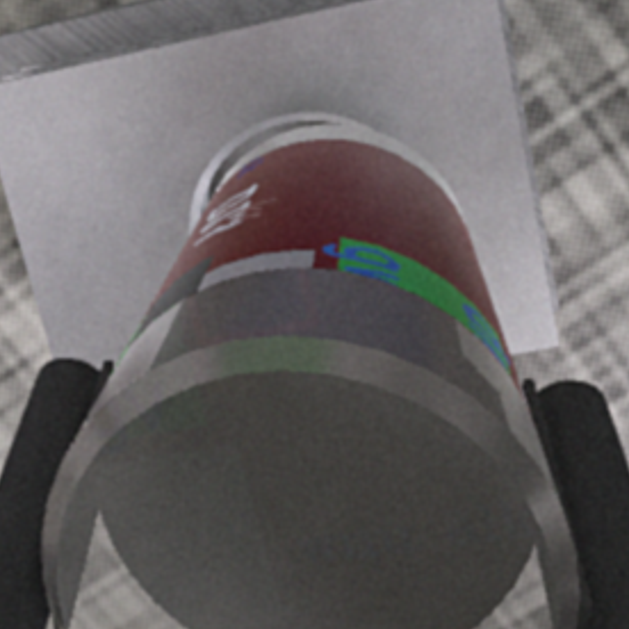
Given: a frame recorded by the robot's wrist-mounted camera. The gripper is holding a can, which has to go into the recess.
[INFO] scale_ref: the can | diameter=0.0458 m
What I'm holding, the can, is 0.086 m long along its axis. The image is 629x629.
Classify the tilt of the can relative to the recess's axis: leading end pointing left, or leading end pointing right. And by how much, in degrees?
4° right
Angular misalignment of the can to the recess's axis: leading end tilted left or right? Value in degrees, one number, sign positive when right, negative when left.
4
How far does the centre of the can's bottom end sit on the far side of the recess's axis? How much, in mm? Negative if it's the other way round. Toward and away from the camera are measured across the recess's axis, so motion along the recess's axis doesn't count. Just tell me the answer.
-6.9
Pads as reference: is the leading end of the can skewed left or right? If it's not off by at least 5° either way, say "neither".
neither
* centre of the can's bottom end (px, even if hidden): (333, 250)
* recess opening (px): (309, 231)
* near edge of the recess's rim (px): (300, 122)
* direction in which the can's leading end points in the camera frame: [0.14, -0.21, 0.97]
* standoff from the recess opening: 33.1 mm
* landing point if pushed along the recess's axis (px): (327, 198)
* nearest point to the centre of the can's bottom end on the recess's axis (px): (311, 289)
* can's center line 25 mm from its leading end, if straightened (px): (339, 305)
